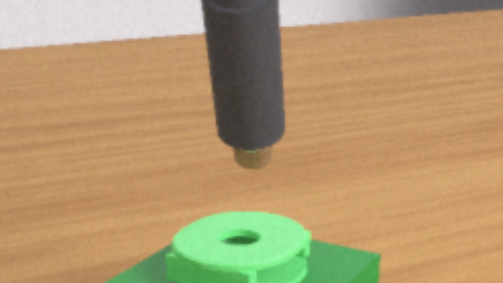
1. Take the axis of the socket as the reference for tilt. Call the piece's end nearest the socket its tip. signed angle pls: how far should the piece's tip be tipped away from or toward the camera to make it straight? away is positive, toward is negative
-21°
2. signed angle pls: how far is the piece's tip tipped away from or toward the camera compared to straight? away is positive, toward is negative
+21°
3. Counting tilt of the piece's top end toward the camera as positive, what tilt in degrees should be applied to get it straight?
-21°
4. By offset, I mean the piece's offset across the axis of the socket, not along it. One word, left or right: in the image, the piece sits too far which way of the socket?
right
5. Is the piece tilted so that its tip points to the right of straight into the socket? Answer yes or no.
yes
